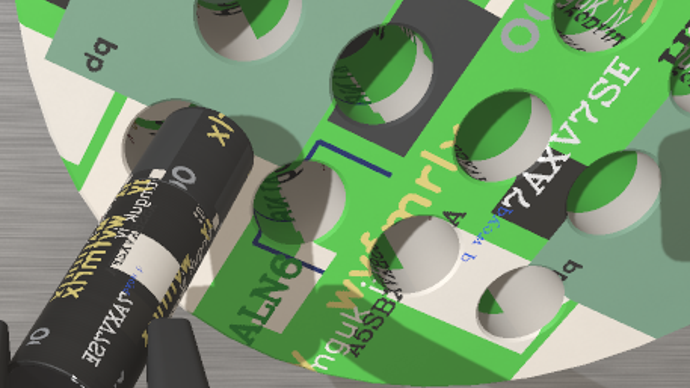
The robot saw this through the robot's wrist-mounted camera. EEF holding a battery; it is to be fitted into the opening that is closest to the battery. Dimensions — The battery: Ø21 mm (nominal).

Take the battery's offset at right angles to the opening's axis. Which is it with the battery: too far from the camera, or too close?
Too close to the camera, 6.1 mm.
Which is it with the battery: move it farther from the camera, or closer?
Move it farther from the camera, 6.1 mm.
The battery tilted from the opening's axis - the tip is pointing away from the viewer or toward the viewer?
Toward
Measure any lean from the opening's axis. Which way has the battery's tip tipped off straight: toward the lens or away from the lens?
Toward the lens, by 10°.
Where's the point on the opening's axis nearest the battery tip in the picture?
x=181, y=182
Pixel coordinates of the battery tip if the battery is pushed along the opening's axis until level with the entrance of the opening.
x=197, y=115
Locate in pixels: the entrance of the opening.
x=173, y=149
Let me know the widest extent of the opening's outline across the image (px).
98 px
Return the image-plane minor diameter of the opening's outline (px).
90 px
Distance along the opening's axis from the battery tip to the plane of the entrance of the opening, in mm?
17.2 mm
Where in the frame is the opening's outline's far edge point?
x=185, y=191
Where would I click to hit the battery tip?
x=207, y=147
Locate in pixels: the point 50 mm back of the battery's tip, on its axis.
x=105, y=318
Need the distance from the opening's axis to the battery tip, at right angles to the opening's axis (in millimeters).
9.4 mm
